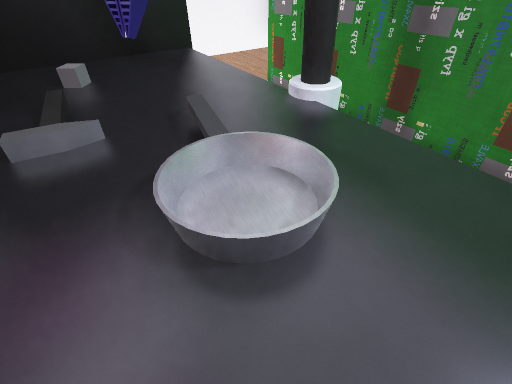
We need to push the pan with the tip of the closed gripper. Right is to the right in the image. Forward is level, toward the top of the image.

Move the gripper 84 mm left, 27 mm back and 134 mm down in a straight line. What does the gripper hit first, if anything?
The hammer
